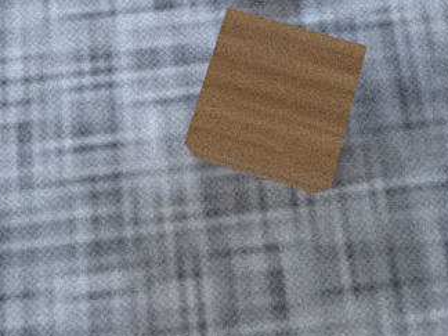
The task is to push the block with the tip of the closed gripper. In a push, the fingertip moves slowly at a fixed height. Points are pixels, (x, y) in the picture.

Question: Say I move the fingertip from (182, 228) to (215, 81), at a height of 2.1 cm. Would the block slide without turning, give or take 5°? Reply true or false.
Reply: false
